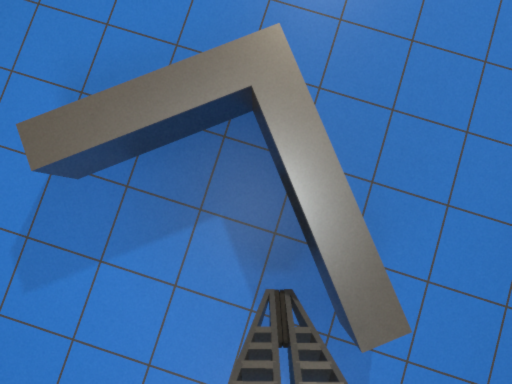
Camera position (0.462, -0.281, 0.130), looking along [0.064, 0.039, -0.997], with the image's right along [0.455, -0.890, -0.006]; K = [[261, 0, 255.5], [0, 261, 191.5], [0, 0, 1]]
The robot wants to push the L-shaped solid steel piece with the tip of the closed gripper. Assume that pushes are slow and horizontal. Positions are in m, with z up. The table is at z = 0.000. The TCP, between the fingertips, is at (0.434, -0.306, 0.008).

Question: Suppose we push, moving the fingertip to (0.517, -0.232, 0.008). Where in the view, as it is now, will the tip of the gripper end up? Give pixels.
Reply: (219, 64)

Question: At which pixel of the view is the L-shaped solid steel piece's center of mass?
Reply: (242, 155)

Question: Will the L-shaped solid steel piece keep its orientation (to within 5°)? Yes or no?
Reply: Yes

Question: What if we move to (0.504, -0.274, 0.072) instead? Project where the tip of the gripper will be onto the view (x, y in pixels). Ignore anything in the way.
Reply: (311, 35)

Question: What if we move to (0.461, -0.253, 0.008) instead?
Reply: (202, 187)

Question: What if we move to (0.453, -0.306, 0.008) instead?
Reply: (297, 254)

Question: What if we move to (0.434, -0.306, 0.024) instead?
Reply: (282, 304)

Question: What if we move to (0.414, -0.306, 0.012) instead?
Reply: (258, 338)
